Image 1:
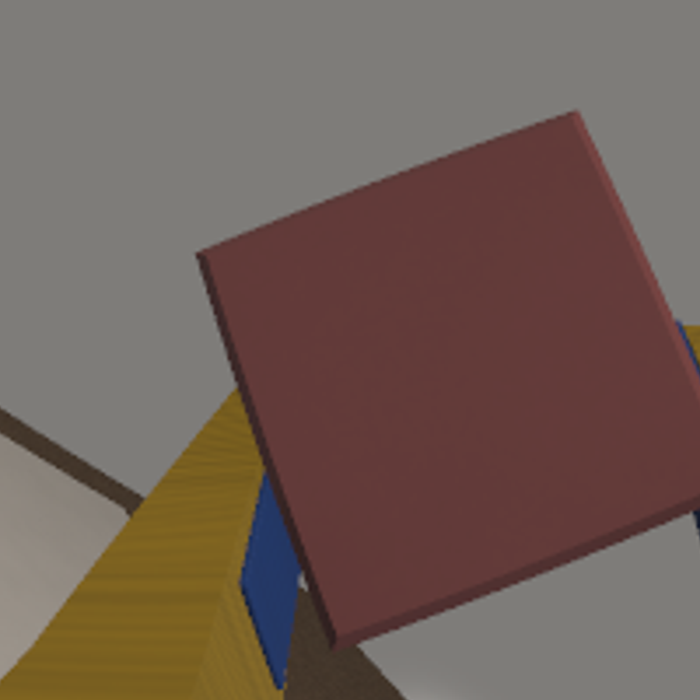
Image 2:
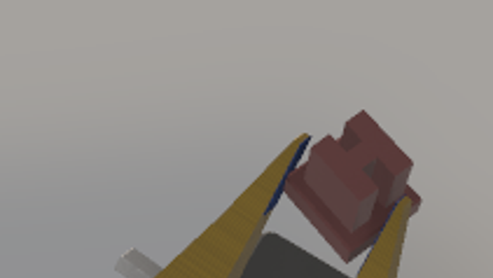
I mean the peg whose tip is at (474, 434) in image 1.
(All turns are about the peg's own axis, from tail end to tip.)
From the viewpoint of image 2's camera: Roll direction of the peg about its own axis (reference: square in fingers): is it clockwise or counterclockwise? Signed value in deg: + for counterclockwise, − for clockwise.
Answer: -18
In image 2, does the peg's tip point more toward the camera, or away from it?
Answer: Toward
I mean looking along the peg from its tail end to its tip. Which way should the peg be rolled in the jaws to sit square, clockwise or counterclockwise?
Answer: Clockwise
